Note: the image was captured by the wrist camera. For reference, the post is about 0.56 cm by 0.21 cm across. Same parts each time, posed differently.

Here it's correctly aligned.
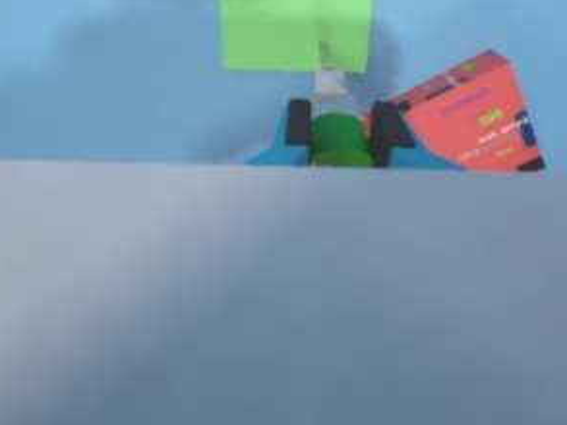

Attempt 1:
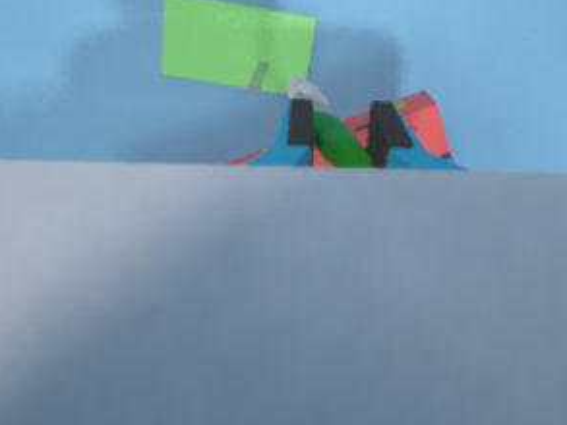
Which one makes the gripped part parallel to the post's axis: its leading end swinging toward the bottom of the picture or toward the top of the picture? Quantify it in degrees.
Up, 0.3 deg
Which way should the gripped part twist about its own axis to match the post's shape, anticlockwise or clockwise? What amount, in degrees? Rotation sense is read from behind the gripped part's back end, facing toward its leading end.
Anticlockwise, 19.8 deg
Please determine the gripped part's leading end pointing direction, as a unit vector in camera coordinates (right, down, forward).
[-0.18, -0.40, 0.90]
